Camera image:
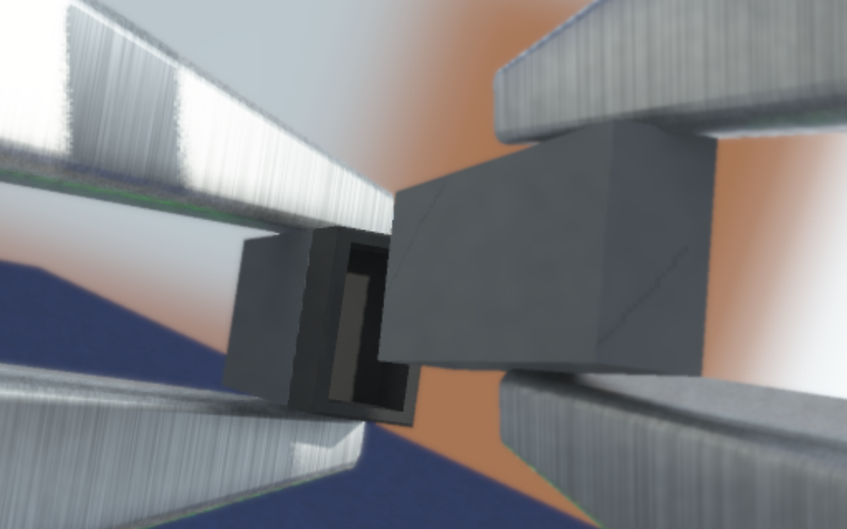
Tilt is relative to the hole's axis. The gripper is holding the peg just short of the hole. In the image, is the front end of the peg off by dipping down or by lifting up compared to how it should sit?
down
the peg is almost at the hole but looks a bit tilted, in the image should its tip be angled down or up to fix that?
its tip should be angled up.
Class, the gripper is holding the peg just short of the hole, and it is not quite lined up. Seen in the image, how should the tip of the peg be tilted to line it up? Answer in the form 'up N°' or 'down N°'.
up 2.9°
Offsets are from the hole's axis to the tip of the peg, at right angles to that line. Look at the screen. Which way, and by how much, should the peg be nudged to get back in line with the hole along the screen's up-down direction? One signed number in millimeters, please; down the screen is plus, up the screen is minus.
+4.7 mm
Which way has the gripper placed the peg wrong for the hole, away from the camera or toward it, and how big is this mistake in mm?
Away from the camera, 1.0 mm.
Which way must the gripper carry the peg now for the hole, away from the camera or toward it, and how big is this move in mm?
Toward the camera, 1.0 mm.
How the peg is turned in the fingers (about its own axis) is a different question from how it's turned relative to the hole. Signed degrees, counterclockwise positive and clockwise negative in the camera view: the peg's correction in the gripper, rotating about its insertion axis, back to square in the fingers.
10.2°
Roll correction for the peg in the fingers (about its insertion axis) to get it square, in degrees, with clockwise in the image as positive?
-10.2°
